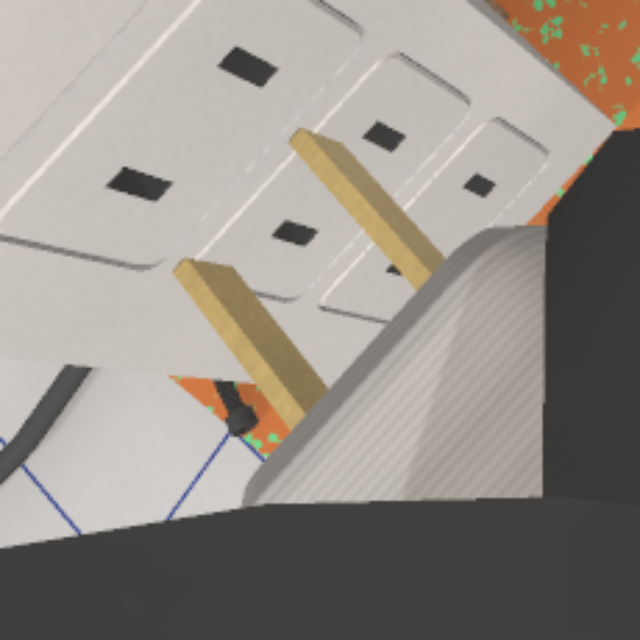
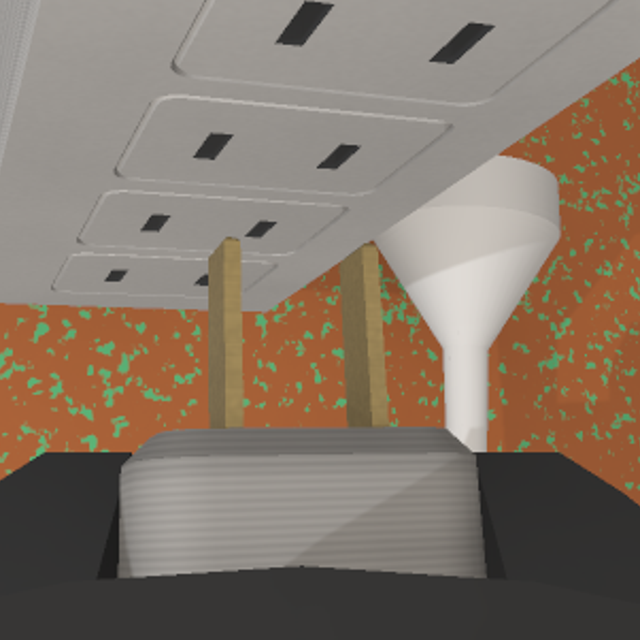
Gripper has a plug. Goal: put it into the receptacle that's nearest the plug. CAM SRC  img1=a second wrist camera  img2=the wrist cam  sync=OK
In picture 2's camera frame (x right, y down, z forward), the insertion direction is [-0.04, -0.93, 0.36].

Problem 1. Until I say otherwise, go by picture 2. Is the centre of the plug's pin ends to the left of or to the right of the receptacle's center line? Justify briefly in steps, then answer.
Tip at (292, 248), receptacle at (276, 152)
Gap along the axis ≈ 10.0 mm
Pushed straight in, it lands at (288, 145)
Its miss has a component of 12.0 px to the right
Scale that way ≈ 10.51 px/mm
Offset = 12.0 / 10.51 = 1.1 mm
=> right

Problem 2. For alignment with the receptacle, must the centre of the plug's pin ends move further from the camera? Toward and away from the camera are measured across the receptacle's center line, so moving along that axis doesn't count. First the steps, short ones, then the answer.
Picture 2: tip at (292, 248), receptacle at (276, 152)
Picture 1: tip at (256, 203), receptacle at (194, 126)
Let g be the gap along the axis, d the offset away from picture 2's camera, and s the offset to the right in picture 2
s ≈ 1.1 mm
In picture 2 it looks 8.8 mm out along the axis: 0.94 g + 0.34 d = 8.8
In picture 1 it looks -0.1 mm across the axis (right is positive): 0.56 d + 0.83 s = -0.1
Solving: g = 10.0 mm, d = -1.8 mm
=> yes

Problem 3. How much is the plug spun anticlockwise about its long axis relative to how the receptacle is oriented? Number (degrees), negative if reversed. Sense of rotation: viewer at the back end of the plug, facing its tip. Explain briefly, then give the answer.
Across its tip, its midline runs from (215, 245) to (365, 251)
Matched to the receptacle, that would run from (216, 244) to (364, 252)
So it's rolled about 2° anticlockwise
=> 2

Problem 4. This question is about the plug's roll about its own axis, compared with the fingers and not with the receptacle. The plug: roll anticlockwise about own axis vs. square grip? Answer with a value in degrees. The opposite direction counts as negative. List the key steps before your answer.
Across its tip, its midline runs from (215, 245) to (365, 251)
Square in the fingers, that would run from (214, 251) to (369, 245)
So it's rolled about 17° clockwise
=> -17

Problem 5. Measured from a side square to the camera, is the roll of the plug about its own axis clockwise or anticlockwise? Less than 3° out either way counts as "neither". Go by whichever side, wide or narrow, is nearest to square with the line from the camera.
clockwise
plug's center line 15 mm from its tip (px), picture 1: (379, 351)
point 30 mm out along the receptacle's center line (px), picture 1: (431, 413)
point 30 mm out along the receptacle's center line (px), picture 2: (286, 481)
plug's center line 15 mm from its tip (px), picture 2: (297, 418)
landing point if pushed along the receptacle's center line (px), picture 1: (184, 115)
